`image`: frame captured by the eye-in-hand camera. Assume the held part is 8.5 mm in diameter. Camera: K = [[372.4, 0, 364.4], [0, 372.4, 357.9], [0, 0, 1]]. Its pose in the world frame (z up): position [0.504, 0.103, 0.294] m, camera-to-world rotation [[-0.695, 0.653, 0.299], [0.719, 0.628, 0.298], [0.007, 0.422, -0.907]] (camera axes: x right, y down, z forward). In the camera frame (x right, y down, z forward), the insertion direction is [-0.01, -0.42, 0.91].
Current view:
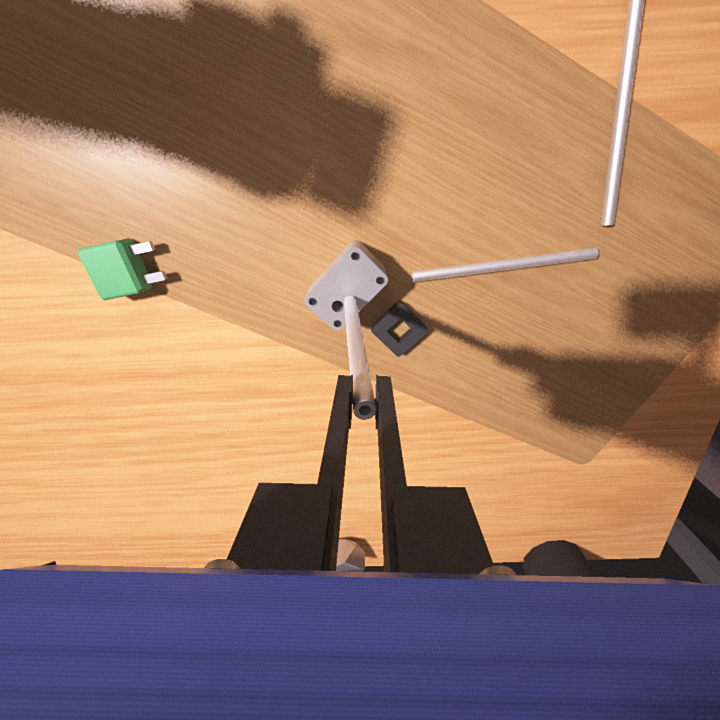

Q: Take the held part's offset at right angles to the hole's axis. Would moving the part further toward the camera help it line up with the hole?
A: No
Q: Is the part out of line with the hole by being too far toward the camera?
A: Yes
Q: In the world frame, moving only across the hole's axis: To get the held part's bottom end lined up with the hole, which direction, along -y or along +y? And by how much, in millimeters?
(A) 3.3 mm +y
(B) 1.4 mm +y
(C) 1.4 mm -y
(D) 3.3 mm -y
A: D
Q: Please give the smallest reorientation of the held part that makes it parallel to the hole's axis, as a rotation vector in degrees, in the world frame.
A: [3, 3, 0]
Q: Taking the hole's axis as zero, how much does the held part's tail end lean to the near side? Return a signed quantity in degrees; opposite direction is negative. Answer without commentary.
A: 0.7
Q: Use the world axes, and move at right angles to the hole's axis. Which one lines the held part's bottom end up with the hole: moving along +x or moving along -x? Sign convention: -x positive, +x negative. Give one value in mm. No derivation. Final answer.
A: -9.7
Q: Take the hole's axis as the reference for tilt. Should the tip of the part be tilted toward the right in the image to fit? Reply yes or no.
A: yes
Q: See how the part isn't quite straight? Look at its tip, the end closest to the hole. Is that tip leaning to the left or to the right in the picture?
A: Left
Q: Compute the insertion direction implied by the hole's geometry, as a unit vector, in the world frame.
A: [0.00, 0.00, -1.00]
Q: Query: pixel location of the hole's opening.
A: [337, 306]
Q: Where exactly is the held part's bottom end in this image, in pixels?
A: [350, 301]
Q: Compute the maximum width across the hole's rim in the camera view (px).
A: 12 px
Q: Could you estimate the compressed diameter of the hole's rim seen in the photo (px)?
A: 12 px
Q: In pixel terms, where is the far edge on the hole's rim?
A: [336, 312]
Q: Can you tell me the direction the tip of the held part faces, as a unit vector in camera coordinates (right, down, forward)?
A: [-0.07, -0.42, 0.90]
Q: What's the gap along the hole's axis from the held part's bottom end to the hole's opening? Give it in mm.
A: 4.1 mm
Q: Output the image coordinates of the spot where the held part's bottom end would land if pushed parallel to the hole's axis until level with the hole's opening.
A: [350, 300]
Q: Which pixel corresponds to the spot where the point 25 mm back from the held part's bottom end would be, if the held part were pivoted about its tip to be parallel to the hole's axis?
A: [348, 312]
